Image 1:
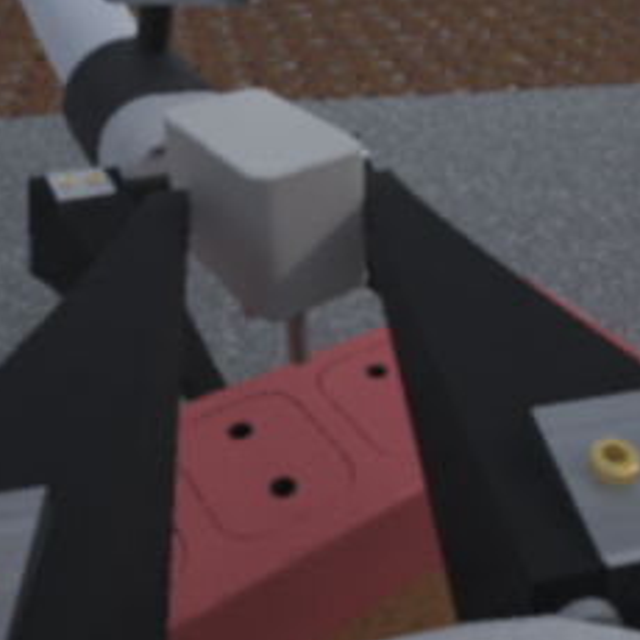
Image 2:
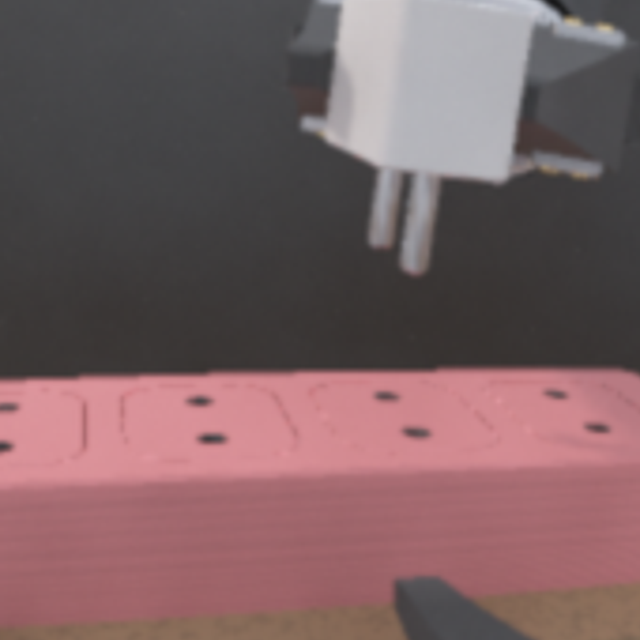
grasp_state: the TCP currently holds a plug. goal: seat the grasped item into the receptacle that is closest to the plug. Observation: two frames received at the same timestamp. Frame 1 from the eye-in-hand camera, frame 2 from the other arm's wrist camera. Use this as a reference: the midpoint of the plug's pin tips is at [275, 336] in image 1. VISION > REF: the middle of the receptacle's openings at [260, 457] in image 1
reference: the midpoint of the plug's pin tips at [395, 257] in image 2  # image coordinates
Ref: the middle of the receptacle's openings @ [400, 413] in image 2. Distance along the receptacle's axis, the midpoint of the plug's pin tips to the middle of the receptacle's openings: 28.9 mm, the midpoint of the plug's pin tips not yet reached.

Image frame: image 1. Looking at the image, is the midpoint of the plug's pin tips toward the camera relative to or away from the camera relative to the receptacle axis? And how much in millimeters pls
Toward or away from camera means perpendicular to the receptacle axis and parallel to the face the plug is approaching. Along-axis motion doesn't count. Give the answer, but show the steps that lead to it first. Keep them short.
Image 1: leading end at [275, 336], receptacle at [260, 457]
Image 2: leading end at [395, 257], receptacle at [400, 413]
Let g be the gap along the axis, d the offset away from image 1's camera, and s the offset to the right in image 1
s ≈ 3.1 mm
In image 1 it looks 21.8 mm out along the axis: 0.74 g + 0.68 d - 0.01 s = 21.8
In image 2 it looks 27.1 mm out along the axis: 0.94 g - 0.33 d + 0.05 s = 27.1
Solving: g = 28.9 mm, d = 0.7 mm
Answer: away, 0.7 mm
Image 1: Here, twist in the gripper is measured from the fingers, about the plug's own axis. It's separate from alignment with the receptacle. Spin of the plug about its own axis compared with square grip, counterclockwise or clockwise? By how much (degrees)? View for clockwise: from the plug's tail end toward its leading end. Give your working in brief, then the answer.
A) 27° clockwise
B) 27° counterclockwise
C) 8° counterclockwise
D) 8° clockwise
Across its leading end, its midline runs from [265, 340] to [284, 331]
Square in the fingers, that would run from [264, 337] to [285, 334]
So it's rolled about 27° counterclockwise
Answer: B
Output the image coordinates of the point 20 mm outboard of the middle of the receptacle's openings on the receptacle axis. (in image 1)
[259, 377]
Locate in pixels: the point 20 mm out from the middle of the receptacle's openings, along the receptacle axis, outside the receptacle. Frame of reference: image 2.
[410, 307]
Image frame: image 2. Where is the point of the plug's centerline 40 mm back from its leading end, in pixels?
[428, 29]
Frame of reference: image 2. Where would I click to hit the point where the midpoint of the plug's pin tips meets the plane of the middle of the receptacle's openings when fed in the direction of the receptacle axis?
[383, 412]
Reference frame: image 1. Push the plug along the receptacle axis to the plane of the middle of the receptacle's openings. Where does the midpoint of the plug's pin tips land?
[276, 453]
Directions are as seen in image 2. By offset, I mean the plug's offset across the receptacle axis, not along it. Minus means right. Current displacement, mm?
3.2 mm
